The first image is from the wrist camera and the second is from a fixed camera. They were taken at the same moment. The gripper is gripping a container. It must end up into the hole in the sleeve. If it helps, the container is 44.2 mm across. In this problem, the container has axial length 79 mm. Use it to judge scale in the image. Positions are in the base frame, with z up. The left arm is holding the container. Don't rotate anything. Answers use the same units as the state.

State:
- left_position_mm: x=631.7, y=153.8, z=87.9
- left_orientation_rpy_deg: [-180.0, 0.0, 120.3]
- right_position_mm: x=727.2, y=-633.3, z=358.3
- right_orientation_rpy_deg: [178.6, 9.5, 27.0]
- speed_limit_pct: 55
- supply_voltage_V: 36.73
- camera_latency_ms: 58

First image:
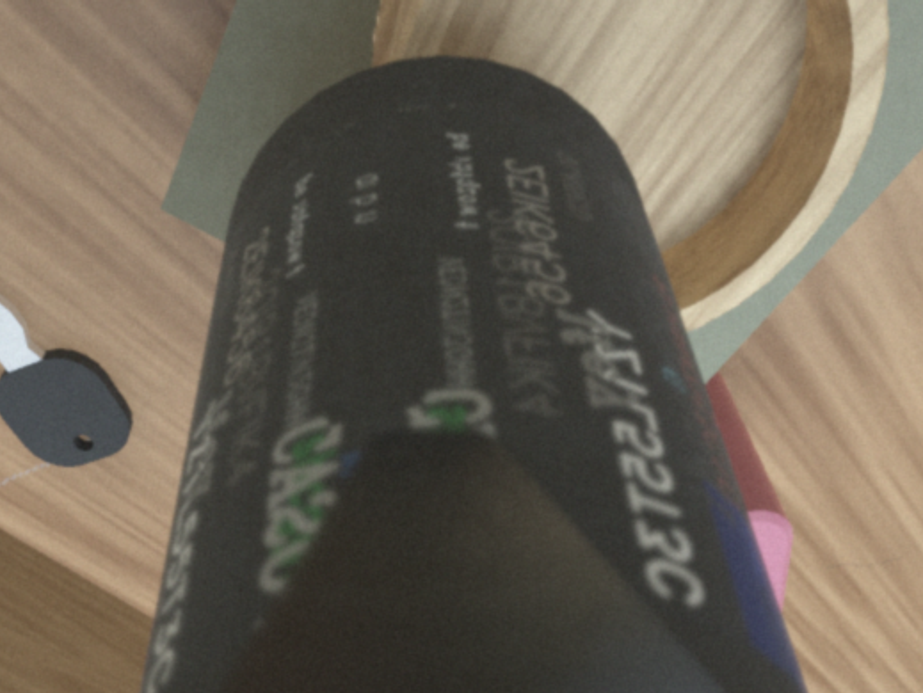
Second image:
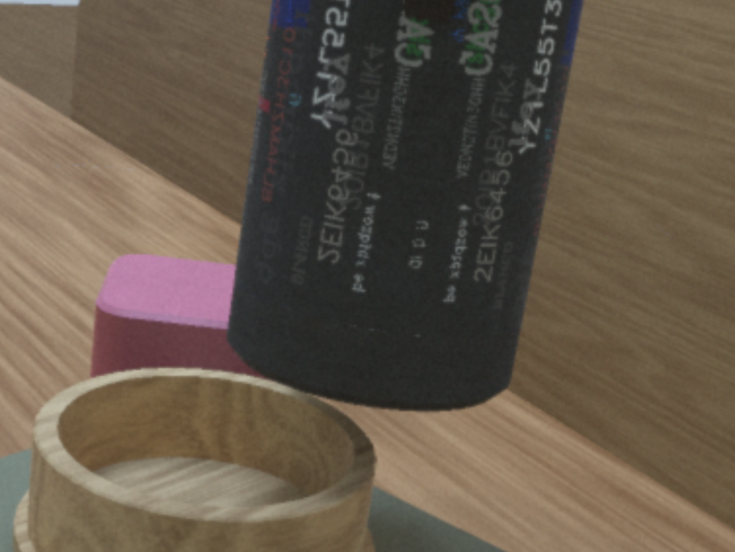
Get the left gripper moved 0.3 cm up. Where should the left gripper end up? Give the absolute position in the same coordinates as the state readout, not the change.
x=631.7, y=153.8, z=90.9
